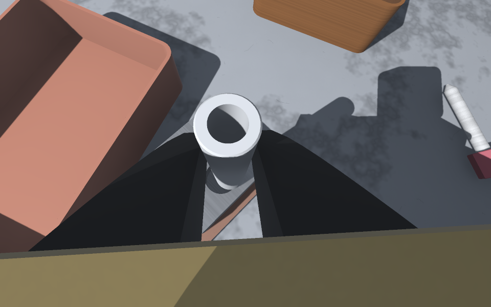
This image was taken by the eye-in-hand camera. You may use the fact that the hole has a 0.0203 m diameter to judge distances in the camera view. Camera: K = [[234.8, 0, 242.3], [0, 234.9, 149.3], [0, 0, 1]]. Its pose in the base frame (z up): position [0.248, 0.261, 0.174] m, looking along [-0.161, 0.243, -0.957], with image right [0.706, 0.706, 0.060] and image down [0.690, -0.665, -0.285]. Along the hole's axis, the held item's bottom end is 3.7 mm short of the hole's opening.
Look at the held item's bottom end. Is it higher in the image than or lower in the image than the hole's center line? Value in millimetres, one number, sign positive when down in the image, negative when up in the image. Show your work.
Tip at (229, 175), hole at (221, 177)
Gap along the axis ≈ 3.7 mm
Pushed straight in, it lands at (229, 176)
Its miss has a component of 1.2 px up in the image
Scale that way ≈ 1.6 px/mm
Offset = 1.2 / 1.6 = 0.7 mm
=> -0.7
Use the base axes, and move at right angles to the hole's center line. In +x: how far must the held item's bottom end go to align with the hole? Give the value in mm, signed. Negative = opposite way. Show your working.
Move right ≈ -5.4 mm, along [0.71, 0.71, 0.00]
Move down in the image ≈ 0.7 mm, along [0.71, -0.71, 0.00]
x: -5.4 × 0.71 + 0.7 × 0.71 = -3.3 mm
=> -3.3
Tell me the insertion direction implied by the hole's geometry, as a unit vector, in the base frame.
[0.00, 0.00, -1.00]
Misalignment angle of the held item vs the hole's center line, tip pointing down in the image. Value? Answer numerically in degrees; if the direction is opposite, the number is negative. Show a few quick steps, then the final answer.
Tip at (229, 175)
50 mm back along its center line: (229, 156)
If it were straight, that would be at (230, 152)
The difference has a component of 4.0 px down in the image
At about 2.4 px/mm, that's 4.0 / 2.4 = 1.7 mm
Its back end leans asin(1.7 / 50) = 2° that way, so its tip points up in the image
=> -2
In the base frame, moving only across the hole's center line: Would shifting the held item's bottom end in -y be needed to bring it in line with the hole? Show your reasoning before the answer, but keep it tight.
Move right ≈ -5.4 mm, along [0.71, 0.71, 0.00]
Move down in the image ≈ 0.7 mm, along [0.71, -0.71, 0.00]
y: -5.4 × 0.71 + 0.7 × -0.71 = -4.3 mm
=> yes
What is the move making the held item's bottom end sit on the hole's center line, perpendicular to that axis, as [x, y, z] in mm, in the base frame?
[-3.3, -4.3, 0.0]
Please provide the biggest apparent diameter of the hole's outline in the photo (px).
33 px
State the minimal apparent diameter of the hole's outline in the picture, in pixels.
32 px
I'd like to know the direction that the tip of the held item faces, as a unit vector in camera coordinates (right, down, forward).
[-0.05, 0.25, 0.97]
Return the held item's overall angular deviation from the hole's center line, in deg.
2°
